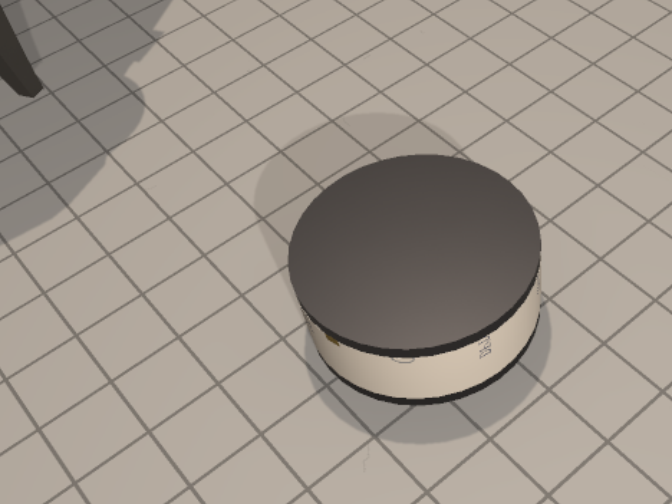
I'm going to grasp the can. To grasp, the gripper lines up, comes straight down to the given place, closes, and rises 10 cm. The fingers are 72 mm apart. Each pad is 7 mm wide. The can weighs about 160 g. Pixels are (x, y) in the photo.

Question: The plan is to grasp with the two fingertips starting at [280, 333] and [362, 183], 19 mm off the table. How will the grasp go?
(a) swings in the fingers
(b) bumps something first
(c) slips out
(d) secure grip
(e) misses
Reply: c
